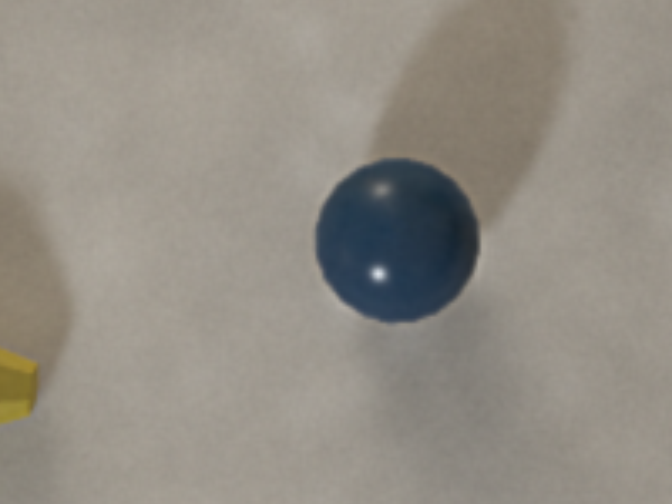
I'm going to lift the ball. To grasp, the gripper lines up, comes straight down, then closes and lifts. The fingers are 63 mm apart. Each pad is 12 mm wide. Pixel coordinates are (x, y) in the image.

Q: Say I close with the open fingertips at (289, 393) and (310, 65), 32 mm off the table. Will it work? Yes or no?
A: No
